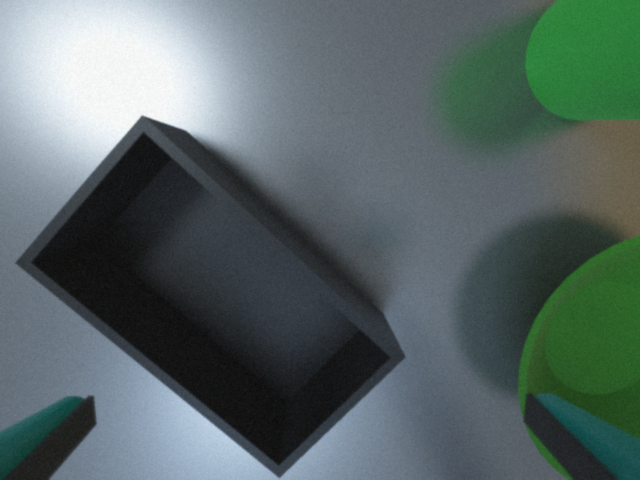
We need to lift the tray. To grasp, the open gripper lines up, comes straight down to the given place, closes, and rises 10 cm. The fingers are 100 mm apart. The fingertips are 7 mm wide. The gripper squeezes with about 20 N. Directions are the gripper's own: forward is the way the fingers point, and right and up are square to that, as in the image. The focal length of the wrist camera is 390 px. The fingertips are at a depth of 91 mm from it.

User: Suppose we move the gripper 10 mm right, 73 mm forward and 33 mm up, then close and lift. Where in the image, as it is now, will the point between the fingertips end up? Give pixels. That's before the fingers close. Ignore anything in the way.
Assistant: [337, 227]

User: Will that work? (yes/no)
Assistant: yes

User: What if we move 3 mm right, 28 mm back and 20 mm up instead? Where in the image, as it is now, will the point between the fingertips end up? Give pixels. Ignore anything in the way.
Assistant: [332, 393]

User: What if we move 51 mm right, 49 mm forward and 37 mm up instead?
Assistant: [459, 225]

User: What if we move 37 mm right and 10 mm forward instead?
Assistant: [455, 384]

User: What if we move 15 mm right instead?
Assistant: [375, 407]

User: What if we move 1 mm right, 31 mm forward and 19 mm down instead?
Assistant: [315, 405]

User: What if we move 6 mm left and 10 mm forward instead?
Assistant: [287, 384]

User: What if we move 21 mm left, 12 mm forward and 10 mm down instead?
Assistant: [232, 417]
